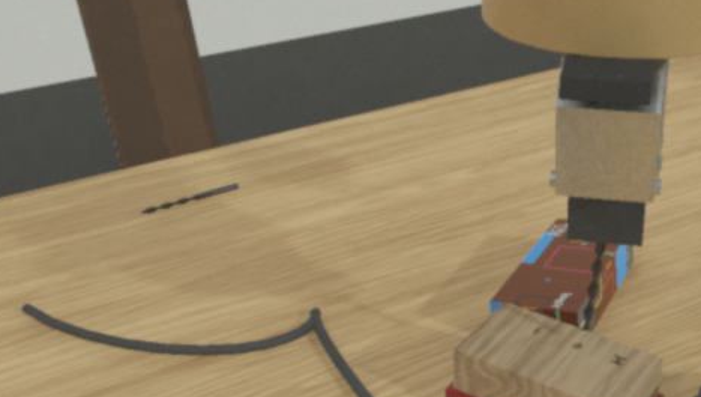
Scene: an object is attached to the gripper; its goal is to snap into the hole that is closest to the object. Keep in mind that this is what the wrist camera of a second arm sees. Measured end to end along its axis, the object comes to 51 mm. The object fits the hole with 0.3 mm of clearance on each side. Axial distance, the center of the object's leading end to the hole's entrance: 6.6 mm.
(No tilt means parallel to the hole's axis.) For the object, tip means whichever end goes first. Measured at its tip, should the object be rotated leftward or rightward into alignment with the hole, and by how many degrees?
Rightward, 4°
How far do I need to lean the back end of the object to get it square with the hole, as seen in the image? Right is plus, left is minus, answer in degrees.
-4°
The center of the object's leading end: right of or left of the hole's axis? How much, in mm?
Right, 2 mm
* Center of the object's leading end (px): (585, 328)
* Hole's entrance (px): (576, 344)
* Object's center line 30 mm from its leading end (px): (600, 247)
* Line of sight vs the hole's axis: 54°
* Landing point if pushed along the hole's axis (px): (583, 345)
